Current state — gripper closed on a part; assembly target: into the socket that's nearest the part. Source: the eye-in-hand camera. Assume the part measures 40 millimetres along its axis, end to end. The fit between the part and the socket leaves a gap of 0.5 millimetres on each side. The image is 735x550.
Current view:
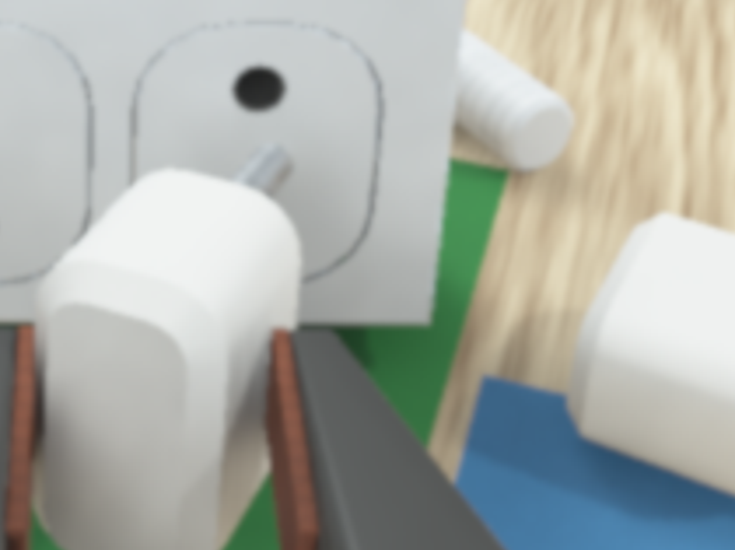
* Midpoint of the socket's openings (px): (254, 160)
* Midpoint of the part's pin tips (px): (269, 239)
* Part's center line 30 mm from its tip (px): (156, 386)
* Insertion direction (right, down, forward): [-0.02, -0.41, 0.91]
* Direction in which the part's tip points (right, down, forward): [0.42, -0.29, 0.86]
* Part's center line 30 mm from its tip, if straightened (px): (299, 432)
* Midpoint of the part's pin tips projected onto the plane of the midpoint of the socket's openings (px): (256, 158)

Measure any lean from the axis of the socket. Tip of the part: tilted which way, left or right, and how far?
24.3° to the right

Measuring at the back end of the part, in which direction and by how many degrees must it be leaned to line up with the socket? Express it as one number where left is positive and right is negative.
-24.3°

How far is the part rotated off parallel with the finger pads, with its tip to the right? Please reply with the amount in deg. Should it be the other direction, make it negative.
25.7

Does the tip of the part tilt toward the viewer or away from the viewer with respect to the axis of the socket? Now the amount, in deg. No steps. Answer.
Away, 10.4°

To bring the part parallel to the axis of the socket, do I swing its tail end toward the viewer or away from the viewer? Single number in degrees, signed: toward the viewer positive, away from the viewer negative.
-10.4

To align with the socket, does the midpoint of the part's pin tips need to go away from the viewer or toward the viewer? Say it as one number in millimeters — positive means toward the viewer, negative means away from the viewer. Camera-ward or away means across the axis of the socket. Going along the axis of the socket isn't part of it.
-0.2
